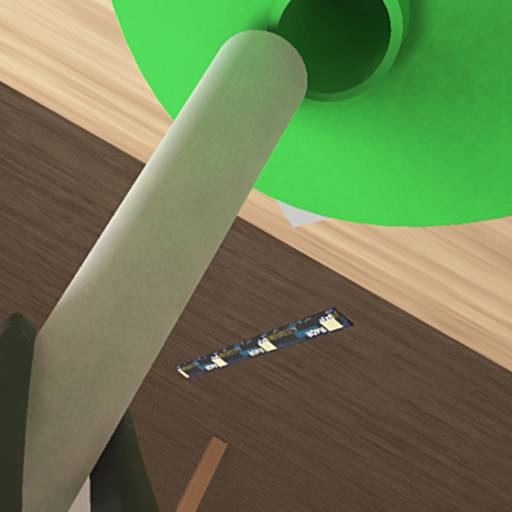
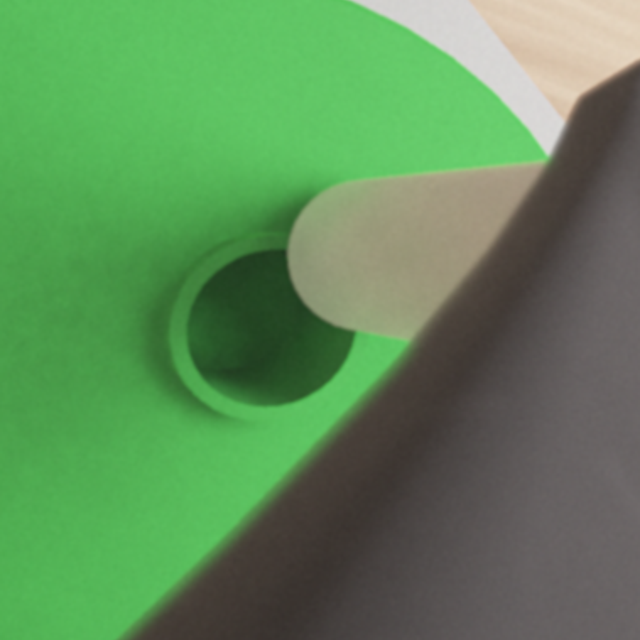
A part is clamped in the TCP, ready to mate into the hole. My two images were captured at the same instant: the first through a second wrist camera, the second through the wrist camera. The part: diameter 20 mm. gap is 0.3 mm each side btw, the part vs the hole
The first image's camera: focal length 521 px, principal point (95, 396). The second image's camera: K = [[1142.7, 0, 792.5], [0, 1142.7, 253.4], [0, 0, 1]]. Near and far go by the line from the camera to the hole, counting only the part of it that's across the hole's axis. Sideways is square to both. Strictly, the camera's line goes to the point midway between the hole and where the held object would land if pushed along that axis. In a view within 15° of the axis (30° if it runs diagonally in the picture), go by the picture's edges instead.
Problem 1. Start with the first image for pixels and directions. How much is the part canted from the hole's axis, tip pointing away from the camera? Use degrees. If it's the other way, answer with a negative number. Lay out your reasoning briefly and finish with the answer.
If it were straight, the part would be seen about 37° from end-on
It's seen about 43° from end-on
Its rear end leans 43 - 37 = 6° further from the camera, so its tip points nearer to the camera
Answer: -6
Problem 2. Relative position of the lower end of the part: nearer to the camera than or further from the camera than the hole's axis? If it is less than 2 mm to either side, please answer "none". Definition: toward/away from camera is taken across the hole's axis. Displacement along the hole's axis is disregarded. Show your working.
The first image: tip at (259, 79), hole at (330, 40)
The second image: tip at (367, 255), hole at (275, 328)
Let g be the gap along the axis, d the offset away from the first image's camera, and s the offset to the right in the first image
s ≈ -8.0 mm
In the first image it looks 10.8 mm out along the axis: 0.54 g + 0.84 d + 0.05 s = 10.8
In the second image it looks -14.0 mm across the axis (down is positive): -0.95 d + 0.33 s = -14.0
Solving: g = 2.1 mm, d = 12.0 mm
Answer: Further
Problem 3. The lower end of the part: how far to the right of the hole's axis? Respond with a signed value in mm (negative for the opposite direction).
-8.0
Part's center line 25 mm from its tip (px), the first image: (205, 168)
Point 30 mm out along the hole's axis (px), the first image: (268, 146)
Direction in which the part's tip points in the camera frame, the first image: [0.49, -0.84, 0.23]
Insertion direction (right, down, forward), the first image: [0.49, -0.82, 0.31]
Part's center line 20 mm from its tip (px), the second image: (425, 257)
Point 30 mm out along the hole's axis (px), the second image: (348, 371)
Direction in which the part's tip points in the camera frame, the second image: [-0.63, -0.02, 0.77]
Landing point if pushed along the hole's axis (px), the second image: (362, 253)
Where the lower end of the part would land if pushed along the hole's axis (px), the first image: (262, 73)
